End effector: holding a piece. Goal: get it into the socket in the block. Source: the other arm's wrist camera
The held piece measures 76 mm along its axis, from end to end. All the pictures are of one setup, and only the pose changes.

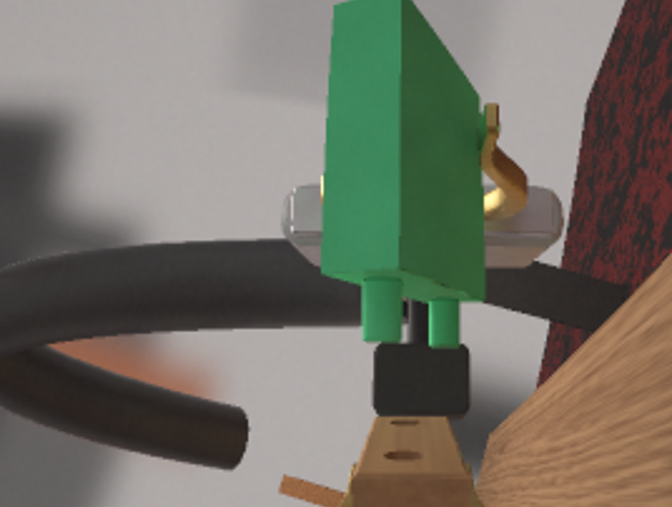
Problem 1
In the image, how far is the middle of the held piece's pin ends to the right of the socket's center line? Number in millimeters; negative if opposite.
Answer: 3.1
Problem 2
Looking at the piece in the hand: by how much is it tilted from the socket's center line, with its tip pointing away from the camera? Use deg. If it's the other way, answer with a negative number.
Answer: -5
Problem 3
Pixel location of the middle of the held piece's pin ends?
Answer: [417, 344]
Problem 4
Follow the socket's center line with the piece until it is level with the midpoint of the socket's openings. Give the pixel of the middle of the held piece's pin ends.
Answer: [417, 439]

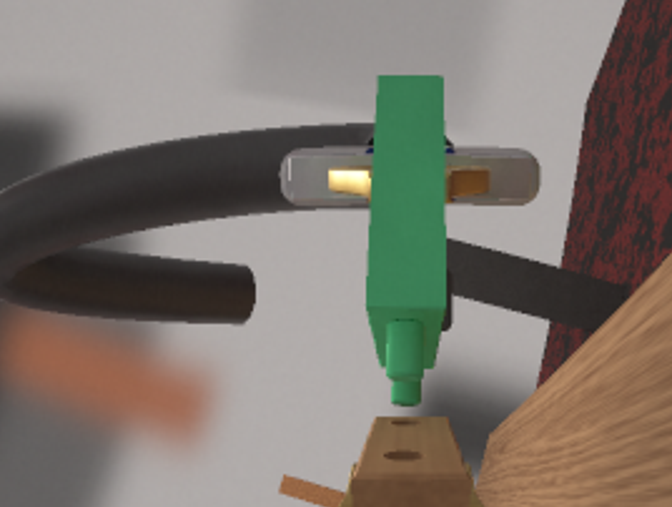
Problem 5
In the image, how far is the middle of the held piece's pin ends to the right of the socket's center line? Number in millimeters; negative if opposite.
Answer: 0.2
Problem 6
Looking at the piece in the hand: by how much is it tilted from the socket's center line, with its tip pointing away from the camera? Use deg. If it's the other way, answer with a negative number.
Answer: -17
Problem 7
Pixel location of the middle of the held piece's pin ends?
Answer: [405, 393]
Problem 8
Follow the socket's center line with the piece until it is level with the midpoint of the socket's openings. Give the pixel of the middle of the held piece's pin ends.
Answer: [405, 431]

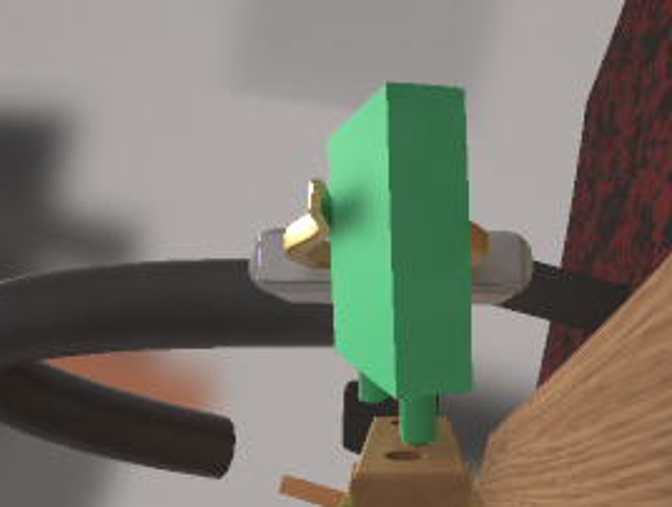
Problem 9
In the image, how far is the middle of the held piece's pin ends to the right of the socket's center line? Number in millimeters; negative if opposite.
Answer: -2.8
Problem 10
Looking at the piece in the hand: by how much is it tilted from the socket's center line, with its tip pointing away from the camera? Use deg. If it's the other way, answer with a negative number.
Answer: 7
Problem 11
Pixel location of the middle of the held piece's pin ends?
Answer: [393, 417]
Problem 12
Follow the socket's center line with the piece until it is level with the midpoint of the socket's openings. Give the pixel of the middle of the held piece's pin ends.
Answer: [393, 429]

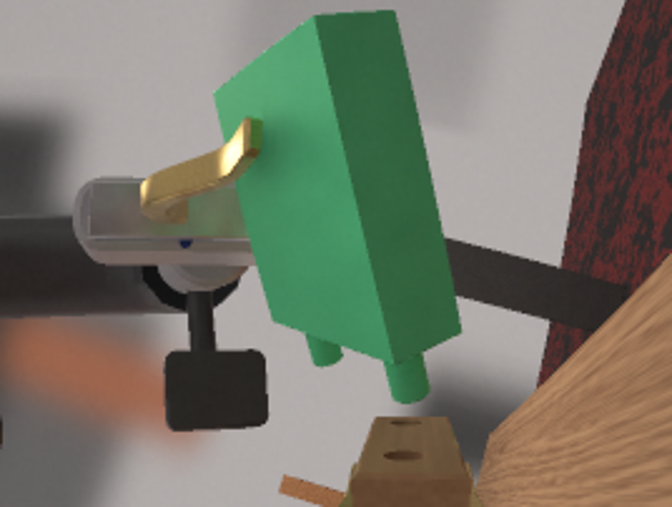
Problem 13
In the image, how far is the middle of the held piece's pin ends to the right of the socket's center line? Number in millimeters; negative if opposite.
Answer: -9.4
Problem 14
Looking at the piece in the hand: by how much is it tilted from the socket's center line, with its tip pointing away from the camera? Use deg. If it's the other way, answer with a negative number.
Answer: 18
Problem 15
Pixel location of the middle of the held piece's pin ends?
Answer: [365, 376]
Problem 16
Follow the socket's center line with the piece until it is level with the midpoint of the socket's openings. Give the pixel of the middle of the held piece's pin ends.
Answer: [366, 437]

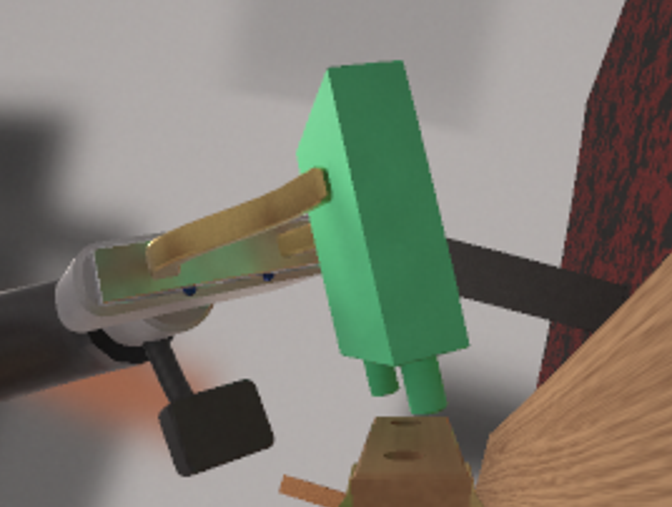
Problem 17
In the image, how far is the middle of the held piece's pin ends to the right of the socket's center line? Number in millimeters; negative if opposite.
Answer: 0.1
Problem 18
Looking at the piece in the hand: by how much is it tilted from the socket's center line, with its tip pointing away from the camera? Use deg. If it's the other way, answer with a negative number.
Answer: 3
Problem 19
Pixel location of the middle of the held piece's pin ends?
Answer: [405, 401]
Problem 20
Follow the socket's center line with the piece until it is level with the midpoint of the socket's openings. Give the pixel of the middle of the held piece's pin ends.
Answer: [405, 430]

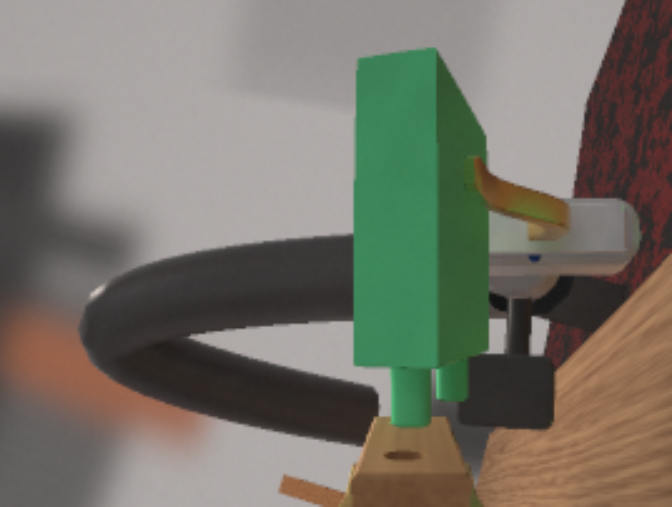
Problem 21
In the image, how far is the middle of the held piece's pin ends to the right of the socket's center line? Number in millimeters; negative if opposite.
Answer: 7.0
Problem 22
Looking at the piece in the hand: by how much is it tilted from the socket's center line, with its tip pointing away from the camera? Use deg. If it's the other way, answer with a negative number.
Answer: 0
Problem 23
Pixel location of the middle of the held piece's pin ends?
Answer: [434, 410]
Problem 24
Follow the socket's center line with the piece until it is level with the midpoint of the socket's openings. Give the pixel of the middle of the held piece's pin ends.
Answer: [434, 437]

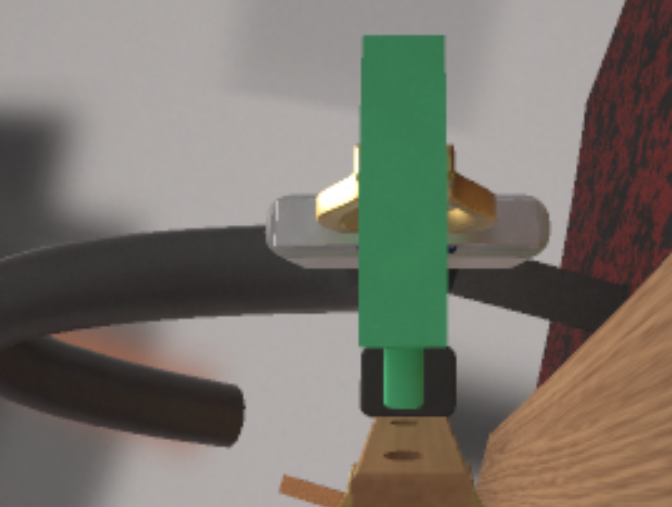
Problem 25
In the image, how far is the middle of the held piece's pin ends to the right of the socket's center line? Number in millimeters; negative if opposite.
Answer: 0.0
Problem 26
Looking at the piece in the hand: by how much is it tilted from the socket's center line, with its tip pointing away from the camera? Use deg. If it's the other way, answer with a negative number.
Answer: 0
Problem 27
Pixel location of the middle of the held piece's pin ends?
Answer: [404, 394]
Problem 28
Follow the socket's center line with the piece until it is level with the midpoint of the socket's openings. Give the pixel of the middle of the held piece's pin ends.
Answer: [404, 436]

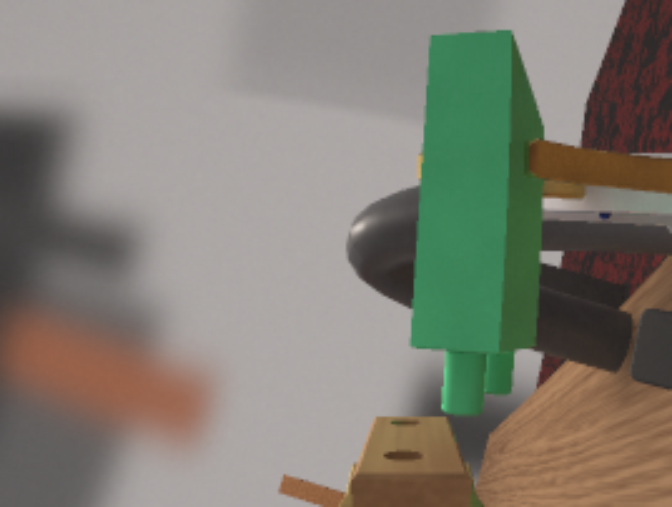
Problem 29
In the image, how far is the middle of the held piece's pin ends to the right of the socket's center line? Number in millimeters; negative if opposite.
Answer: 18.2
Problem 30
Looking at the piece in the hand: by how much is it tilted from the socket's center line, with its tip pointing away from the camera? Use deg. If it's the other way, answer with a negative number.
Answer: 0
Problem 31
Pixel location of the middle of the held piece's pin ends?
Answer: [481, 401]
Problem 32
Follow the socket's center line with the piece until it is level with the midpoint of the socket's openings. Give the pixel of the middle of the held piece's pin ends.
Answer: [480, 440]
